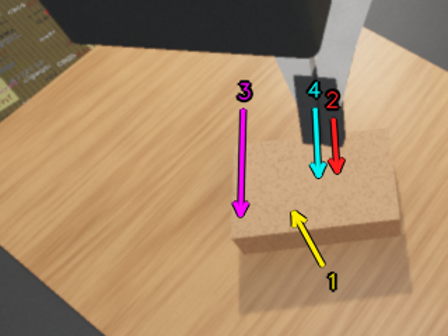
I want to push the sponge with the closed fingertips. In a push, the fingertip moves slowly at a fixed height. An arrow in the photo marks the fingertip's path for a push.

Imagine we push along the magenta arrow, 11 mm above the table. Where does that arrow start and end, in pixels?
From (243, 110) to (240, 214)

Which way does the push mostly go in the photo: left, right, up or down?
down

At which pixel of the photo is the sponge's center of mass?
(317, 190)

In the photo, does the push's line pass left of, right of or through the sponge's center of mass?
Left of it

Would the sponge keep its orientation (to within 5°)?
No
